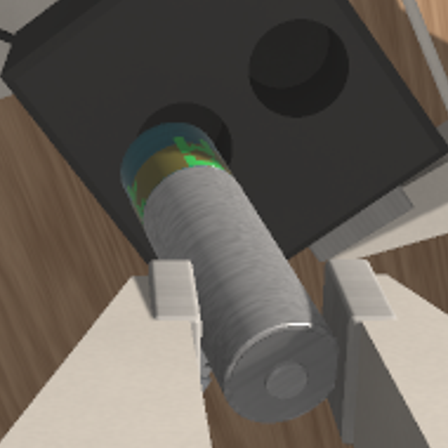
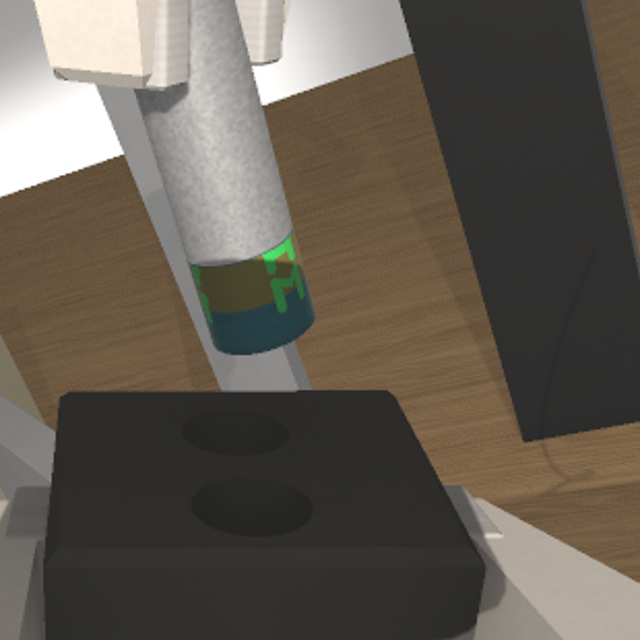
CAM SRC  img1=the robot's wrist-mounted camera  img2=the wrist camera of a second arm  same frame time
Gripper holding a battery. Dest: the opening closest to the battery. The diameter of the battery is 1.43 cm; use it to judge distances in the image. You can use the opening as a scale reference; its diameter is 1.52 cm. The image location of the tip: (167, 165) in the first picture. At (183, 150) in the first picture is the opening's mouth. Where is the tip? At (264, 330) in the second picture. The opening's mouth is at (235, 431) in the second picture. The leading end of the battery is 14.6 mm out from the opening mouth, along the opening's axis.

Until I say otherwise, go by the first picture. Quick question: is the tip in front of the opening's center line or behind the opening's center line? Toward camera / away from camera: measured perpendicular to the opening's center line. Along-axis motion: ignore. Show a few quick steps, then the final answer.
The first picture: tip at (167, 165), opening at (183, 150)
The second picture: tip at (264, 330), opening at (235, 431)
Let g be the gap along the axis, d the offset away from the first picture's camera, and s the offset to the right in the first picture
s ≈ -2.7 mm
In the first picture it looks 1.7 mm out along the axis: 0.28 g + 0.96 d + 0.02 s = 1.7
In the second picture it looks 13.9 mm out along the axis: 0.9 g + 0.15 d - 0.4 s = 13.9
Solving: g = 14.7 mm, d = -2.4 mm
Answer: in front
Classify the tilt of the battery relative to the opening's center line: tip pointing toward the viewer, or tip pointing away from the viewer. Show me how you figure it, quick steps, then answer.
If it were straight, the battery would be seen about 17° from end-on
It's seen about 33° from end-on
Its back end leans 33 - 17 = 16° away from the viewer, so its tip points toward the viewer
Answer: toward
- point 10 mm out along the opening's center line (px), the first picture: (187, 168)
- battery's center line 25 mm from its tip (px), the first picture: (219, 257)
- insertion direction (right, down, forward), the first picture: [0.03, -0.33, 0.94]
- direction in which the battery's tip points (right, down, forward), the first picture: [-0.20, -0.52, 0.83]
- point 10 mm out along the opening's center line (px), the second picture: (238, 365)
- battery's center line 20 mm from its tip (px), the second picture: (224, 192)
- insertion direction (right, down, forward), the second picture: [0.00, 0.88, 0.48]
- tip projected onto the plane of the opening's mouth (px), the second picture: (257, 427)
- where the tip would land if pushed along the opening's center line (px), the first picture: (164, 138)
